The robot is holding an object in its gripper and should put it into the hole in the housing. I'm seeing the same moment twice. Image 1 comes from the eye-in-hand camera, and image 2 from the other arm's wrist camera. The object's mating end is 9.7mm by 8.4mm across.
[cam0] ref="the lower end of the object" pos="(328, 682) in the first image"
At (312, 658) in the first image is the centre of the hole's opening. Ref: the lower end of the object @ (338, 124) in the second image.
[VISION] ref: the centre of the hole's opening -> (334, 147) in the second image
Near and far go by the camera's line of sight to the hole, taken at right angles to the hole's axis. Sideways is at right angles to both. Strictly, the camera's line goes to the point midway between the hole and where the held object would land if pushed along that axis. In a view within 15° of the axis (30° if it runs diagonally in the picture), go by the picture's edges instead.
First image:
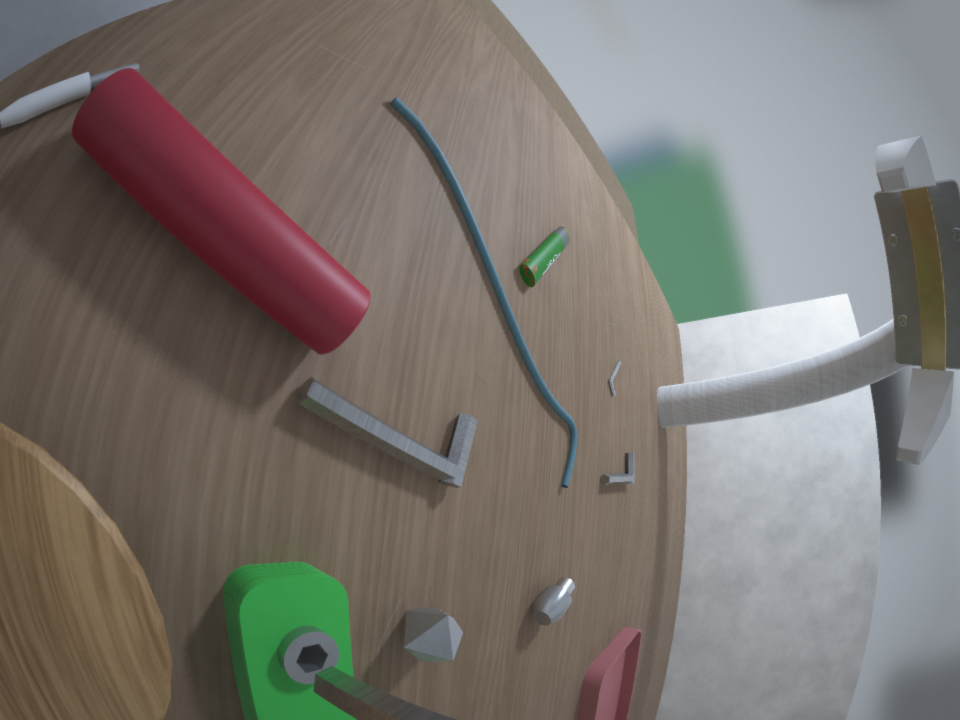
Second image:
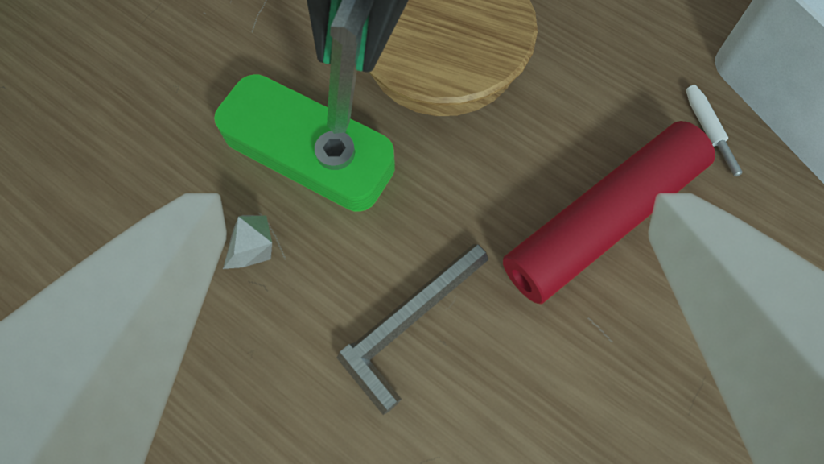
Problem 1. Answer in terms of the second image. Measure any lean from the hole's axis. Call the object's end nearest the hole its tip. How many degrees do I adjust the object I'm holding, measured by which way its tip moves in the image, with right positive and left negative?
8°

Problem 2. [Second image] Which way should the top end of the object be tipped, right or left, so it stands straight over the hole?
It should be tipped left.

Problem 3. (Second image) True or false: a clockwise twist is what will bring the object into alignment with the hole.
True

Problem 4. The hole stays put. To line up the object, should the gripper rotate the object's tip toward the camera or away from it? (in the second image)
Rotate the tip 7° toward the camera.

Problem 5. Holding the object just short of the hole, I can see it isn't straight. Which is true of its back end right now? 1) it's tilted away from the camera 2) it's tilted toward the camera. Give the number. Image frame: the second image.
2

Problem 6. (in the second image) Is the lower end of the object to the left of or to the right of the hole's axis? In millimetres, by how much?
Right, 3.9 mm

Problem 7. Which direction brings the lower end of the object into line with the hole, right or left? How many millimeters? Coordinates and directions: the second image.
Left, 3.9 mm

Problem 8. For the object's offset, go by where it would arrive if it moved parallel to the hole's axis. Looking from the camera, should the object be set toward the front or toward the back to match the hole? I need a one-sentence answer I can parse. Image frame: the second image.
It should be set toward the front.

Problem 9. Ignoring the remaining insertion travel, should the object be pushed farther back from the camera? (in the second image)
No.
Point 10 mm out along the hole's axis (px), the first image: (331, 674)
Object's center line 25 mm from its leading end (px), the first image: (394, 718)
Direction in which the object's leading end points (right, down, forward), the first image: [-0.77, 0.32, 0.55]
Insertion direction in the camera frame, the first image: [-0.79, 0.14, 0.60]
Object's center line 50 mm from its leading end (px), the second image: (344, 60)
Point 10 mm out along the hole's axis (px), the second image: (331, 136)
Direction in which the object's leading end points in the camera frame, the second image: [-0.15, 0.28, 0.95]
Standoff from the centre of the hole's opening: 15.1 mm
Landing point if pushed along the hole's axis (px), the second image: (342, 142)
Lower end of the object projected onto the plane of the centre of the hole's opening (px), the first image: (299, 656)
